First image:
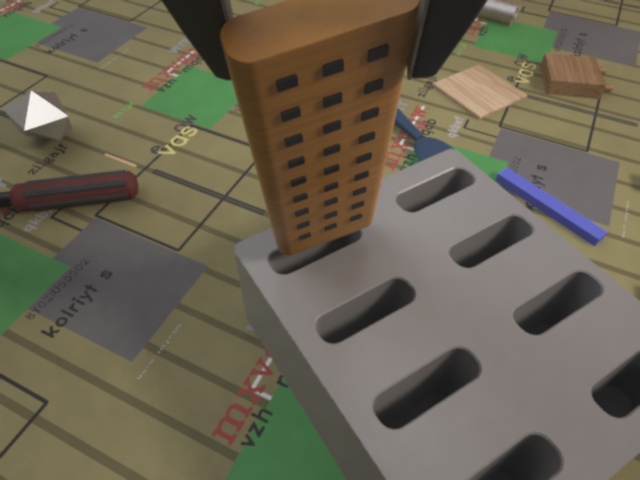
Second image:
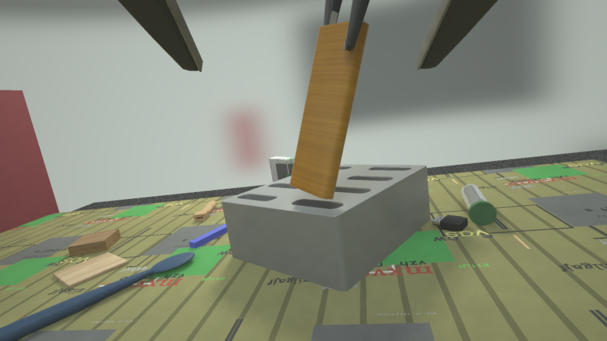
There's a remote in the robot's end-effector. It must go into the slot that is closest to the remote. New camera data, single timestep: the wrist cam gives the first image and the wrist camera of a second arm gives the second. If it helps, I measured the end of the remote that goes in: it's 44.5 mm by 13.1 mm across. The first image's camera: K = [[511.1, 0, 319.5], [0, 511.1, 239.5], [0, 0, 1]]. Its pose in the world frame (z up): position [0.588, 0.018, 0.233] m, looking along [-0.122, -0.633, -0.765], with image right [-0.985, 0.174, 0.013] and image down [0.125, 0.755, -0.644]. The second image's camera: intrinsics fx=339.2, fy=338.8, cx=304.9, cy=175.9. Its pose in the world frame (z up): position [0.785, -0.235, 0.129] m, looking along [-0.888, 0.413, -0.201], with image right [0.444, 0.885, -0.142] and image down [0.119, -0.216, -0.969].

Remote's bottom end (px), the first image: (324, 228)
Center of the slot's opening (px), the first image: (315, 245)
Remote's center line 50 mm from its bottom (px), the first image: (323, 174)
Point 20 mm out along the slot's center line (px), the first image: (316, 215)
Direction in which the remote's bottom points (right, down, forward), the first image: [0.01, 0.35, 0.94]
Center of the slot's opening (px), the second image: (316, 203)
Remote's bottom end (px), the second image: (310, 191)
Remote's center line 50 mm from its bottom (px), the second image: (323, 126)
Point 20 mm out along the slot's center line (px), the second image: (312, 178)
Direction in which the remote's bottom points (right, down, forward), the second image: [-0.19, 0.97, 0.13]
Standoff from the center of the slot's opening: 0.009 m
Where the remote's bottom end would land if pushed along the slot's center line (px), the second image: (312, 203)
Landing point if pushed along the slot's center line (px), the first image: (324, 241)

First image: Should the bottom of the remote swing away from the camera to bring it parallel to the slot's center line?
No

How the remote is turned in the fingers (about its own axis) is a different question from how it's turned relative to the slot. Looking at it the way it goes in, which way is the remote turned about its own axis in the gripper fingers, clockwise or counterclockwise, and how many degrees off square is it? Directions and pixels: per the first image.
21° counterclockwise

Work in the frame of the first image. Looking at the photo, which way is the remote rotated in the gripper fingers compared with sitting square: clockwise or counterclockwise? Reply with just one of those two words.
counterclockwise

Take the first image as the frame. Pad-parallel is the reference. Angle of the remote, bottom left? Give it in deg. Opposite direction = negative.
0

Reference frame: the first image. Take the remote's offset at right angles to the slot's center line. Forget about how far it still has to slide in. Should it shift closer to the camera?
Yes

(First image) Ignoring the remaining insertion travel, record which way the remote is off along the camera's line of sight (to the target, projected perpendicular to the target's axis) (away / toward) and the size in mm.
Away, 2 mm

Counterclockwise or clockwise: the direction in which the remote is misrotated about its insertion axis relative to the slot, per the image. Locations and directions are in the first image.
clockwise

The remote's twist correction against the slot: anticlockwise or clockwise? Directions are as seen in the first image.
The twist correction is anticlockwise.

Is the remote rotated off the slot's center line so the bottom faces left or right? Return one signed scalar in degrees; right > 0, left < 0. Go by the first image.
1

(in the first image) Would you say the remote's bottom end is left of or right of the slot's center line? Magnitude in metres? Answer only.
Right, 0.004 m

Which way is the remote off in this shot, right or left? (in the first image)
It's off to the right.

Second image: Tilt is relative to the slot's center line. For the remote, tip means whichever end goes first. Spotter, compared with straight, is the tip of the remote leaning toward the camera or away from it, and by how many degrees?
Toward the camera, 4°

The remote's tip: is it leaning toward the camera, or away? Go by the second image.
toward
